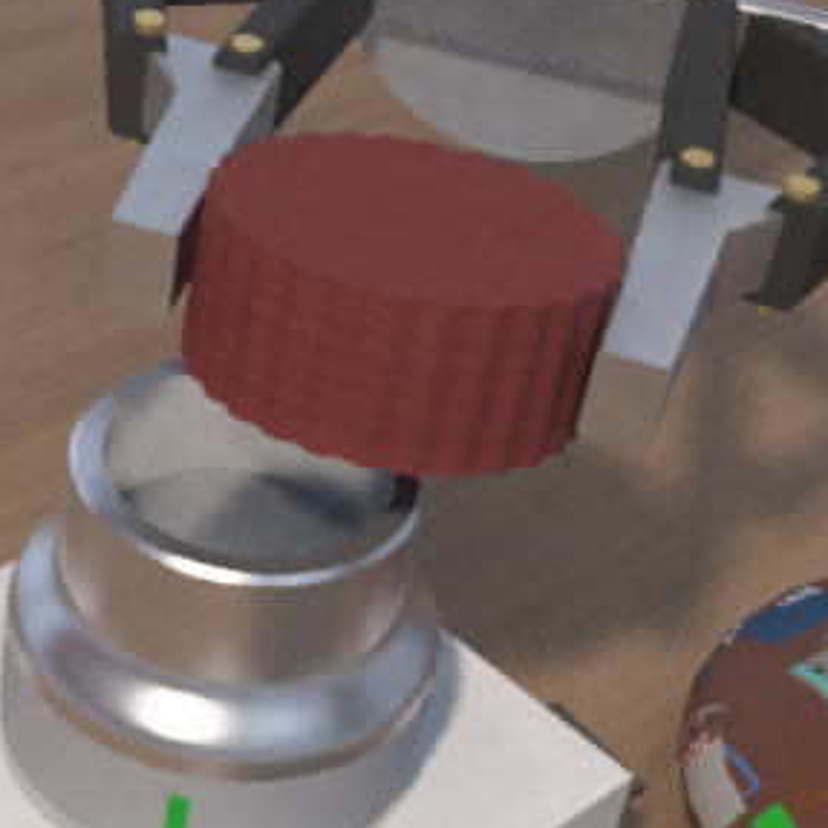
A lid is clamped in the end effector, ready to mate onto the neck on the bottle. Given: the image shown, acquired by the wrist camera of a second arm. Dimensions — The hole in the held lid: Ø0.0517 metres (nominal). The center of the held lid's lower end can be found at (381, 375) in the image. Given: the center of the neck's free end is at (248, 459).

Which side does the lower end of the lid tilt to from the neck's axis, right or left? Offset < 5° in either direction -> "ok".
ok
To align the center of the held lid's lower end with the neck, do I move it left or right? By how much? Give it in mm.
left, 16 mm
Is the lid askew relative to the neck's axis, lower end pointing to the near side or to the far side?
near side
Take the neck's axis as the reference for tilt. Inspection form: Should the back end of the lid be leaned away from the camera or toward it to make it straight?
The back end should be leaned 11° toward the camera.
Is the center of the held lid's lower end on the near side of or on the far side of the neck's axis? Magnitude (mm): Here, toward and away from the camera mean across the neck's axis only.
far side, 6 mm
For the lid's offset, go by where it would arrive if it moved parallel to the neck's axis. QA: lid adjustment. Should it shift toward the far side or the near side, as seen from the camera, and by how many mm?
Near side, 6 mm
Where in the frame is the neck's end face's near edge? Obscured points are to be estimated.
(225, 570)
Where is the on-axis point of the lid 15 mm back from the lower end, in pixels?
(403, 277)
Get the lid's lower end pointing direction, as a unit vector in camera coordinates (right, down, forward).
[-0.15, 0.85, 0.51]
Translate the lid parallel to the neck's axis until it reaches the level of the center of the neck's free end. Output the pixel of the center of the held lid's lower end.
(366, 453)
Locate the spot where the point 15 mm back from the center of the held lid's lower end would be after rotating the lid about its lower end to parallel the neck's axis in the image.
(399, 287)
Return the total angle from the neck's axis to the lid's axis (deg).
11°
